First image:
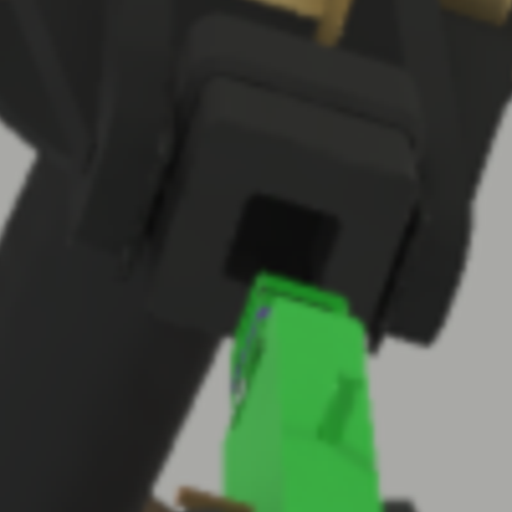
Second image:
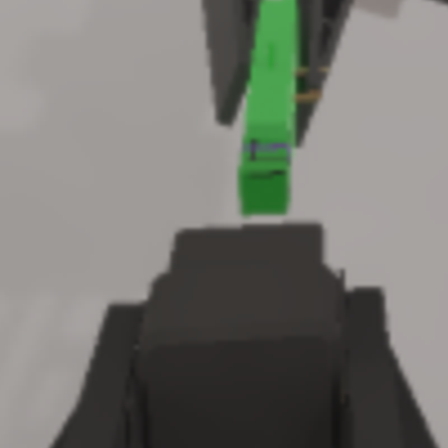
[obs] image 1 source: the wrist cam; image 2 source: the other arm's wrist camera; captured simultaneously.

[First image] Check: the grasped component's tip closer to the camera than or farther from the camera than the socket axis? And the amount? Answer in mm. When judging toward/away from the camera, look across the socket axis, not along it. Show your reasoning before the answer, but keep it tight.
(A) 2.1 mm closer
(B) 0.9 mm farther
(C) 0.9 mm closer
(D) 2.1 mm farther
The first image: tip at (288, 325), socket at (281, 248)
The second image: tip at (263, 193), socket at (252, 289)
Let g be the gap along the axis, d the offset away from the first image's camera, and s the offset to the right in the first image
s ≈ 0.1 mm
In the first image it looks 5.8 mm out along the axis: 0.39 g + 0.92 d = 5.8
In the second image it looks 12.5 mm out along the axis: 0.54 g - 0.81 d + 0.23 s = 12.5
Solving: g = 19.9 mm, d = -2.1 mm
Final answer: A
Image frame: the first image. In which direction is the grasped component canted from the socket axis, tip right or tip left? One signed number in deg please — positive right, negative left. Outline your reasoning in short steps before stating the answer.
Tip at (288, 325)
20 mm back along its center line: (294, 449)
If it were straight, that would be at (298, 449)
The difference has a component of 3.6 px left
At about 14.76 px/mm, that's 3.6 / 14.76 = 0.2 mm
Its back end leans asin(0.2 / 20) = 1° that way, so its tip points right
Final answer: 1
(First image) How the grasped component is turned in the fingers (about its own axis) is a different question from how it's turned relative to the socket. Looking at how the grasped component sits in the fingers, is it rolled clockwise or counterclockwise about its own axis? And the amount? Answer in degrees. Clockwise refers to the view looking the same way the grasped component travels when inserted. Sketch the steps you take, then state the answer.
Across its tip, its midline runs from (244, 312) to (333, 339)
Square in the fingers, that would run from (241, 328) to (336, 323)
So it's rolled about 21° clockwise
Final answer: Clockwise, 21°
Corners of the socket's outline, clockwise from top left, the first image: (250, 191), (343, 219), (312, 305), (219, 277)
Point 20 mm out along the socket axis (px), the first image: (289, 353)
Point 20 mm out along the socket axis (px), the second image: (258, 207)
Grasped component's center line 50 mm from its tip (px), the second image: (277, 53)
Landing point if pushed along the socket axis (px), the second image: (257, 274)
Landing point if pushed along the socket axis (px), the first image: (281, 223)
